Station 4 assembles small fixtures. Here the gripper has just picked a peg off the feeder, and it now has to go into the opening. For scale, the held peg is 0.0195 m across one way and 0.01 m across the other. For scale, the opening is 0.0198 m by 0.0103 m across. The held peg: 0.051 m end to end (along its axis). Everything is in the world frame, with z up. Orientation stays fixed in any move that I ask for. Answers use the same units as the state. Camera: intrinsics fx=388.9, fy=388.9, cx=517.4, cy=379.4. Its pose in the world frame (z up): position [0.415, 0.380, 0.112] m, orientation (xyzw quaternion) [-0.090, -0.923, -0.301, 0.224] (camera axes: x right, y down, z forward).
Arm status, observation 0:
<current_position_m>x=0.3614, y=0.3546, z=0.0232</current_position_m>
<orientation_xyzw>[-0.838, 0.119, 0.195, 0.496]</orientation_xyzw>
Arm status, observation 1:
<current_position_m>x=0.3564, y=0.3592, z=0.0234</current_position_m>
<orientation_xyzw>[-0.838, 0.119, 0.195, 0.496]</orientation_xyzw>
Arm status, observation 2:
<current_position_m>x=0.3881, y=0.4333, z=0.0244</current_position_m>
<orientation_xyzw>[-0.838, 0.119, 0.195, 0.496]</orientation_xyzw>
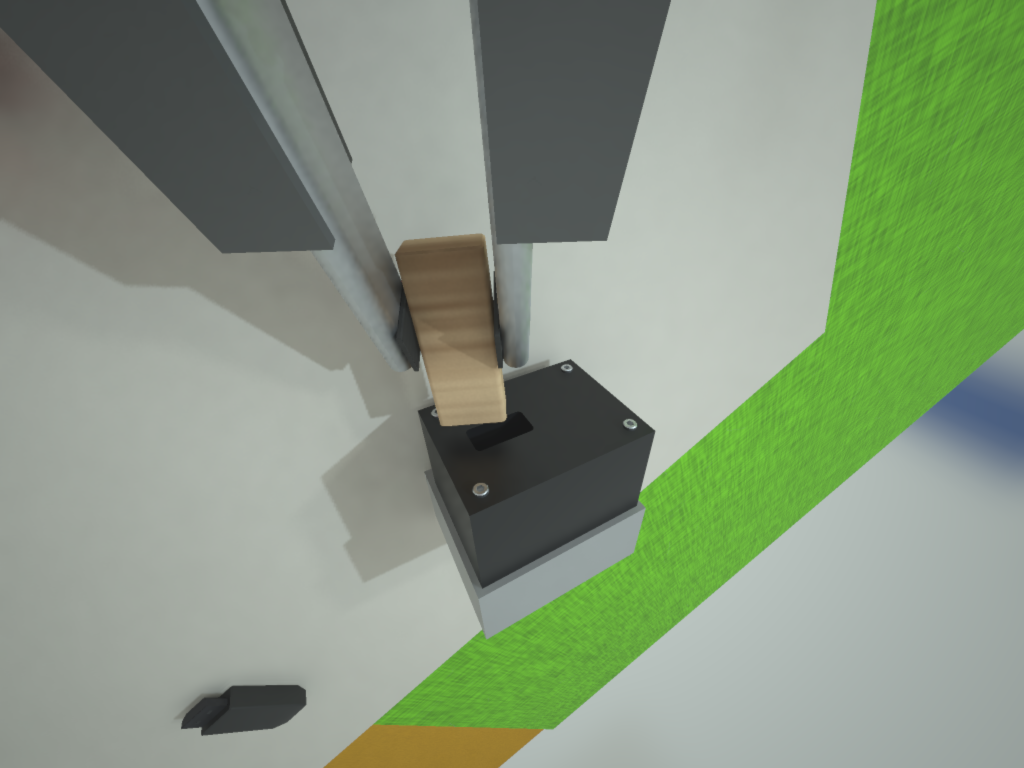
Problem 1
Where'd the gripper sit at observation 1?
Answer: x=0.3564, y=0.3592, z=0.0234
